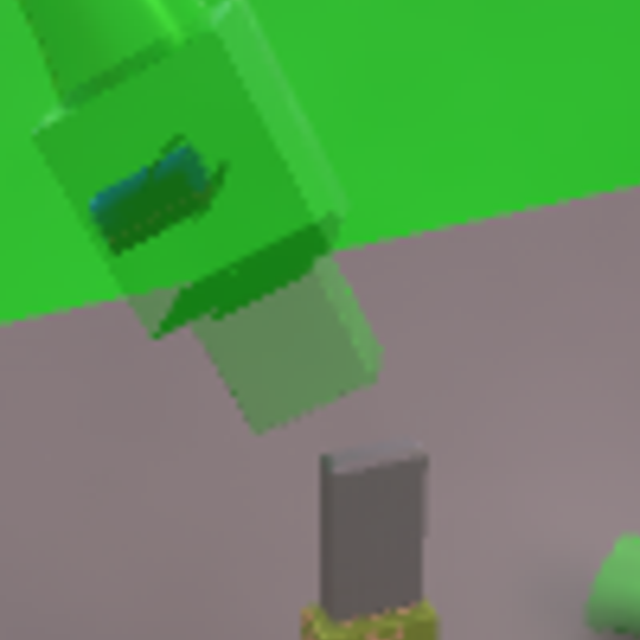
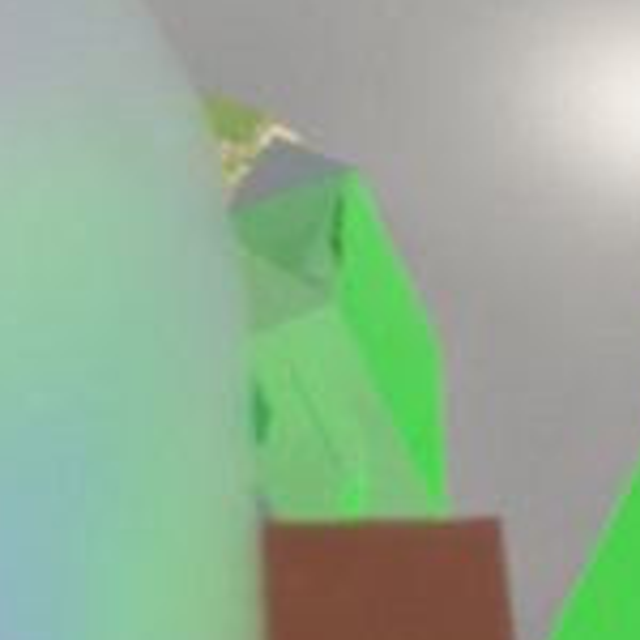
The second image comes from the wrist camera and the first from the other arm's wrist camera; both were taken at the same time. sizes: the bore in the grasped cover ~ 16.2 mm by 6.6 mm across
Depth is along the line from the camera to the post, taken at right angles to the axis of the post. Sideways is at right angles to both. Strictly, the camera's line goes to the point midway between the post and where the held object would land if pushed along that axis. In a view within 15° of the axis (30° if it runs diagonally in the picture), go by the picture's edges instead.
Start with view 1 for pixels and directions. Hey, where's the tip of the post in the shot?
(373, 450)
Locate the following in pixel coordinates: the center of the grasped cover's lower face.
(319, 395)
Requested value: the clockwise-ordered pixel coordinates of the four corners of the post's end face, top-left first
(327, 453), (410, 435), (419, 447), (335, 464)
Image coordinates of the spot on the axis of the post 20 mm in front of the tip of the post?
(376, 324)
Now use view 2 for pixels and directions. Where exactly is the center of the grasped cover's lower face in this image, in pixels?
(286, 242)
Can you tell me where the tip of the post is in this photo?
(344, 233)
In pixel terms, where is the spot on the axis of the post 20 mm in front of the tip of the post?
(424, 272)
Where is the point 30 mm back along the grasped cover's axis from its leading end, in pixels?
(253, 359)
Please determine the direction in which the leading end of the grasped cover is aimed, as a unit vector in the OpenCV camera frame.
[-0.01, -0.23, 0.97]
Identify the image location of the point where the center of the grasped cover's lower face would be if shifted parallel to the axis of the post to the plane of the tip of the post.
(268, 232)
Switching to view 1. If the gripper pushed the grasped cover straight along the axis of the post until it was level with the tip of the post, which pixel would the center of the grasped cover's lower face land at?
(319, 427)
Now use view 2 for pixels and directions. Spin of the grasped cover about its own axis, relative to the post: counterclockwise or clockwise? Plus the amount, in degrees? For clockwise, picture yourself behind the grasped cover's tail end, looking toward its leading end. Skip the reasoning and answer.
Clockwise, 26°
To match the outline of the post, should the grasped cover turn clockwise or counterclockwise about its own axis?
Counterclockwise
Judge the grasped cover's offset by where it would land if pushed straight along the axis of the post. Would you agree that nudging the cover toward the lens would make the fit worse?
Yes
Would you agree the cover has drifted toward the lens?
Yes
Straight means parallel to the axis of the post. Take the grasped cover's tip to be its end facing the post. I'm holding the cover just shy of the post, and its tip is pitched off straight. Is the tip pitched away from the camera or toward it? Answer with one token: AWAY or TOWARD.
AWAY
